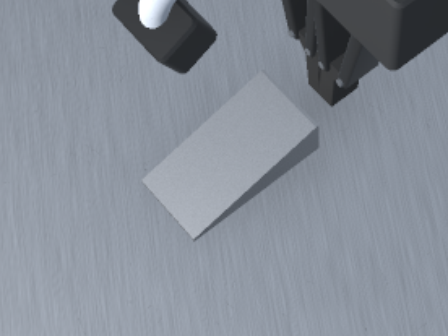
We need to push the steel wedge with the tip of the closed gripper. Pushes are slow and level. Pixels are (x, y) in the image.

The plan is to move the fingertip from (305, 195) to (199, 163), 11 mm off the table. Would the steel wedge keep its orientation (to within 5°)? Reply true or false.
false
